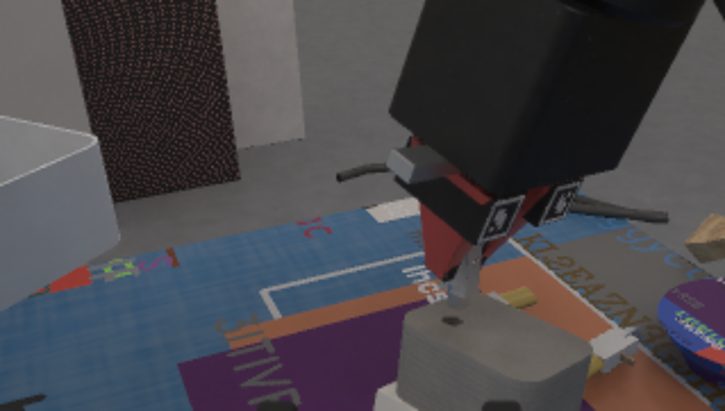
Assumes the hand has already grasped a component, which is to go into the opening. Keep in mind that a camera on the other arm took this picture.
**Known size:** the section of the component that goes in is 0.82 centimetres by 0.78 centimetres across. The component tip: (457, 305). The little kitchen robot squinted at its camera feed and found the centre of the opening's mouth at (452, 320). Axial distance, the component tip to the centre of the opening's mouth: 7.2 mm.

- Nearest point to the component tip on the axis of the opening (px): (454, 302)
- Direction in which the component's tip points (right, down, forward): [-0.05, 0.89, 0.44]
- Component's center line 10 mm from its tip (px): (458, 280)
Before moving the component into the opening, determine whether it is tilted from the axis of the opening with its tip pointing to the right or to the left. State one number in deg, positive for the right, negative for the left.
3
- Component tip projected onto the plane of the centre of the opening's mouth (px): (454, 323)
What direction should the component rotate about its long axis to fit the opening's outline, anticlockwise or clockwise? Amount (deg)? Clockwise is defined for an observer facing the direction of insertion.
Unclear from this view: probably between 14° clockwise and 32° anticlockwise. I'd look again from closer, or from another side.
